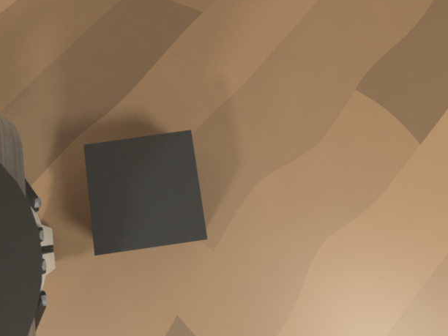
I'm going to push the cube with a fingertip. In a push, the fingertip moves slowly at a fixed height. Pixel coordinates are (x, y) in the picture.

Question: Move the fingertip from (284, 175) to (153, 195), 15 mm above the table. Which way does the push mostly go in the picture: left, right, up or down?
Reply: left

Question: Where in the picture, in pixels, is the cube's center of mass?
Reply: (148, 195)

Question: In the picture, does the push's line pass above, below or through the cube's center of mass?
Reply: Through it

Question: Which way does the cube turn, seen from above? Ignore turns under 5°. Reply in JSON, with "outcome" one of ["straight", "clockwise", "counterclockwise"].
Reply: {"outcome": "straight"}
